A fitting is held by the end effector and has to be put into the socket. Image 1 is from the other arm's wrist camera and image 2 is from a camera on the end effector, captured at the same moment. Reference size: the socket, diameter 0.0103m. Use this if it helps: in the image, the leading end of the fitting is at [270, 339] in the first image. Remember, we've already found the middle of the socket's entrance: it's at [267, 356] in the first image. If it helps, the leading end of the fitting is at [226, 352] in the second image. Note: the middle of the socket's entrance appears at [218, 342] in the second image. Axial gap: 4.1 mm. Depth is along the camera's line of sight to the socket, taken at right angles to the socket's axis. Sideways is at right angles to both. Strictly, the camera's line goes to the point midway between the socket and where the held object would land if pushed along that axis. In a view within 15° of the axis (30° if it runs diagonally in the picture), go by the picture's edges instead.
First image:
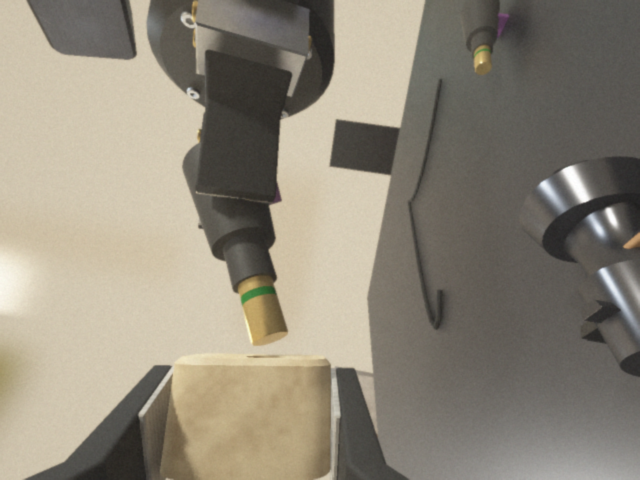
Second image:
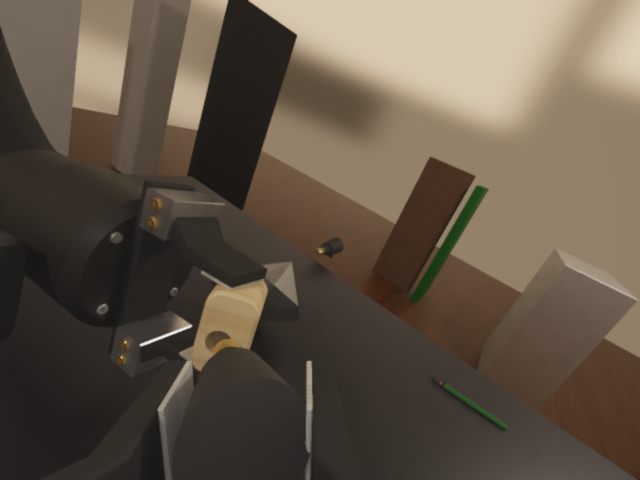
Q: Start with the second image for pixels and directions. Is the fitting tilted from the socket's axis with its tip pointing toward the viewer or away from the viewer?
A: away

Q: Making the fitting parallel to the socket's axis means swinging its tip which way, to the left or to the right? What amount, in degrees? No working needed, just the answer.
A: right, 9°

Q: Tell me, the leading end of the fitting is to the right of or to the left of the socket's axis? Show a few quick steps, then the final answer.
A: Tip at [226, 352], socket at [218, 342]
Gap along the axis ≈ 4.1 mm
Pushed straight in, it lands at [229, 346]
Its miss has a component of 11.3 px to the right
Scale that way ≈ 2.65 px/mm
Offset = 11.3 / 2.65 = 4.3 mm
=> right
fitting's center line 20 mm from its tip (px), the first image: [252, 272]
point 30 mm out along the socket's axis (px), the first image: [274, 239]
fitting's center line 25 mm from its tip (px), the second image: [232, 376]
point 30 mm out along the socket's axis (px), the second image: [190, 399]
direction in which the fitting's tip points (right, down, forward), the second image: [-0.33, 0.04, 0.94]
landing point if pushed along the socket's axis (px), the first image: [269, 355]

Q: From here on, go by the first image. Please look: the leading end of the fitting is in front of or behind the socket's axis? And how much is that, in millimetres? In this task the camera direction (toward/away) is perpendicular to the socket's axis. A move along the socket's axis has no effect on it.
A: behind, 4.2 mm
